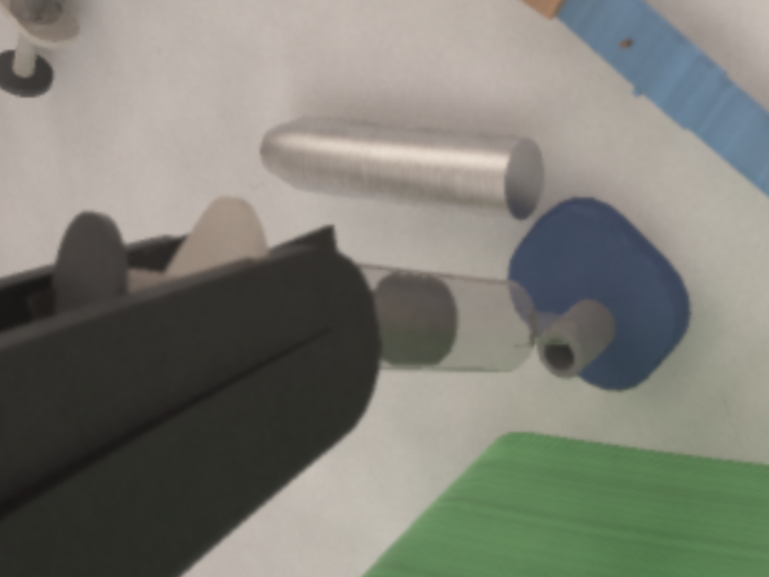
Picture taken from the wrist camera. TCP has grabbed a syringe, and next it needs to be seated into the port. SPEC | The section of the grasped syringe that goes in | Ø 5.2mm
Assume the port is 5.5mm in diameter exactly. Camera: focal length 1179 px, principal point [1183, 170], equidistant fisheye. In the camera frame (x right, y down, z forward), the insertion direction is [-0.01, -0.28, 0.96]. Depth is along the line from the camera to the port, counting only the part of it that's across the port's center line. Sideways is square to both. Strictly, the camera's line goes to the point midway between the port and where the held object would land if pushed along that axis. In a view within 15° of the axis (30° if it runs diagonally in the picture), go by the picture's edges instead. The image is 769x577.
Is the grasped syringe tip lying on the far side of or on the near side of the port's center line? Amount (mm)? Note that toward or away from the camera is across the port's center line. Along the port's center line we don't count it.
6.8 mm to the near side
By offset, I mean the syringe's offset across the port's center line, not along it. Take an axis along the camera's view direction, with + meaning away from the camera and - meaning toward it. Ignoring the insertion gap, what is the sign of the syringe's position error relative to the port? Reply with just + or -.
-
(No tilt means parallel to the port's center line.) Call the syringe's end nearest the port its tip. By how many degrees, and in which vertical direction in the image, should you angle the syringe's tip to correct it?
25° up
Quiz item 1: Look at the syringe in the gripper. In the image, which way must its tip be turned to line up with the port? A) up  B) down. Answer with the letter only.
A
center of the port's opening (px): [559, 355]
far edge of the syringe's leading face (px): [557, 337]
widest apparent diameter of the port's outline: 36 px
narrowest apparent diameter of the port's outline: 27 px
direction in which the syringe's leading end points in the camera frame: [0.16, 0.15, 0.98]
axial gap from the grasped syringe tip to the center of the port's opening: 3.2 mm
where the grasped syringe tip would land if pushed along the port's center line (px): [575, 321]
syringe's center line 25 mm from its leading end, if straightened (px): [483, 404]
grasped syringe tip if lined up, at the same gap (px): [549, 363]
